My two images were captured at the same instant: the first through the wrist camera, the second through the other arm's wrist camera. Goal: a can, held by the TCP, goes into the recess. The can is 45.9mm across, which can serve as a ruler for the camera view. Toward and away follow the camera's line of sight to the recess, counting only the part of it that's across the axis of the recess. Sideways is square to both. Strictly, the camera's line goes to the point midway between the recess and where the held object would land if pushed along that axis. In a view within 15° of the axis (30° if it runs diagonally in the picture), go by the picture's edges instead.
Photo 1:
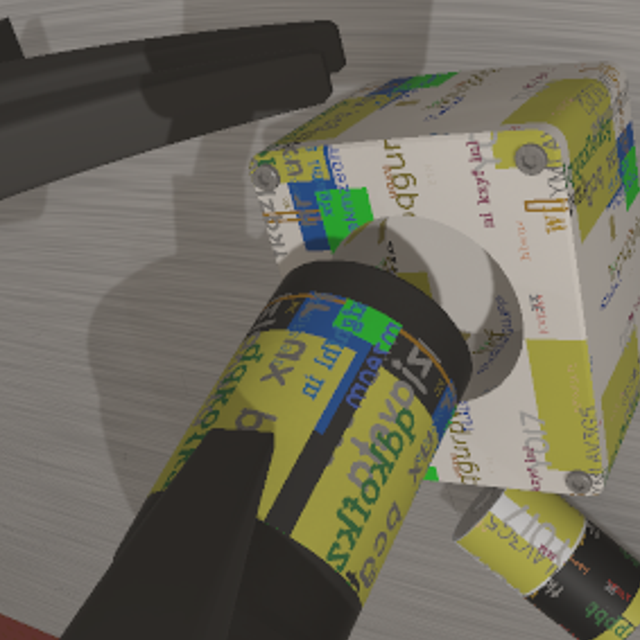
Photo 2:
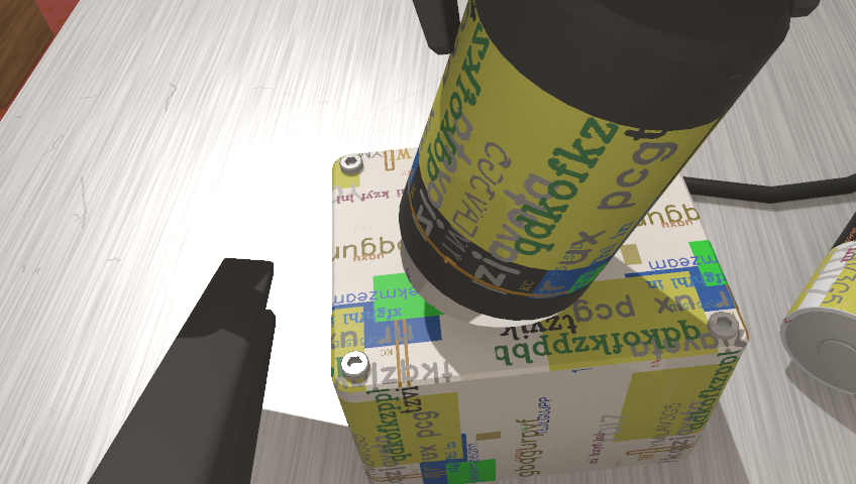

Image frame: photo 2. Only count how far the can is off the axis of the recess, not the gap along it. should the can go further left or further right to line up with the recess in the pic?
further right
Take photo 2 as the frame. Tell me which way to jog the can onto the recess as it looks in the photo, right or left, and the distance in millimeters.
Right, 0.7 millimeters
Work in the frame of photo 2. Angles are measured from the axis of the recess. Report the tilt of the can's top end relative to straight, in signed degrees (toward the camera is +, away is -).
+2°
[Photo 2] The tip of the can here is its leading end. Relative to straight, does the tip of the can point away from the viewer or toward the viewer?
away
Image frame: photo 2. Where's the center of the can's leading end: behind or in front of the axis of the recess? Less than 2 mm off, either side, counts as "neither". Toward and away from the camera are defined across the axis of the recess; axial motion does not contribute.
In front
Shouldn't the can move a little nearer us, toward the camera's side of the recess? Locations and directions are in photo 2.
No
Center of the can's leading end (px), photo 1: [376, 329]
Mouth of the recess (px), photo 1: [420, 313]
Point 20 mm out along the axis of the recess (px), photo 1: [382, 360]
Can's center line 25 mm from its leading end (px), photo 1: [326, 420]
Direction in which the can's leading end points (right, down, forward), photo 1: [0.36, -0.82, 0.44]
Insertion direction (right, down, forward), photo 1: [0.36, -0.63, 0.69]
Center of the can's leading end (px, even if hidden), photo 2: [496, 235]
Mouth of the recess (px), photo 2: [499, 242]
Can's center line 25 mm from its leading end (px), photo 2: [536, 161]
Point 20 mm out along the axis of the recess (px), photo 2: [499, 185]
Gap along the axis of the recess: 10.1 mm
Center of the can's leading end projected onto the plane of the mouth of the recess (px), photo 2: [496, 262]
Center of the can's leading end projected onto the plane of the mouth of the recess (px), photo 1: [396, 307]
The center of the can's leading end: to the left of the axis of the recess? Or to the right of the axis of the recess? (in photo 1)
Left
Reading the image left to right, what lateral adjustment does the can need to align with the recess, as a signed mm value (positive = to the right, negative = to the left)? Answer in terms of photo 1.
+5.1 mm
